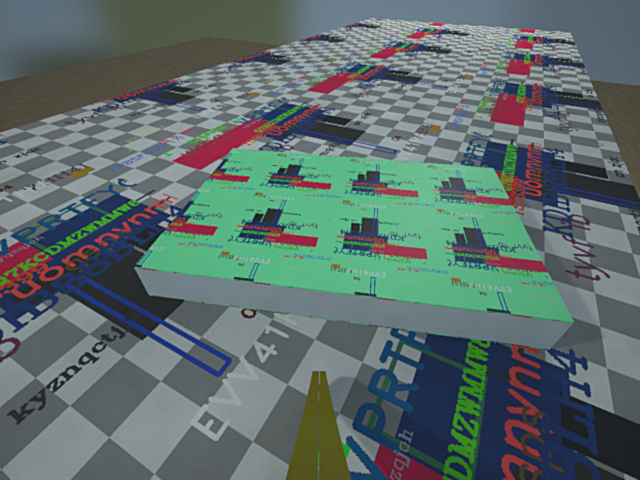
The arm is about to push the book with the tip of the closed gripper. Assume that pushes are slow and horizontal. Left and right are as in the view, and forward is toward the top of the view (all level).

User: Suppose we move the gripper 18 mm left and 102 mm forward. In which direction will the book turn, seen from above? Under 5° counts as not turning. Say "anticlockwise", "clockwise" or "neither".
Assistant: clockwise

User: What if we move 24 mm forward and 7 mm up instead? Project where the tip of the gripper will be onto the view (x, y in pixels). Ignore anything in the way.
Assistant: (319, 324)

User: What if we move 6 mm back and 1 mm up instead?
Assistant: (319, 392)
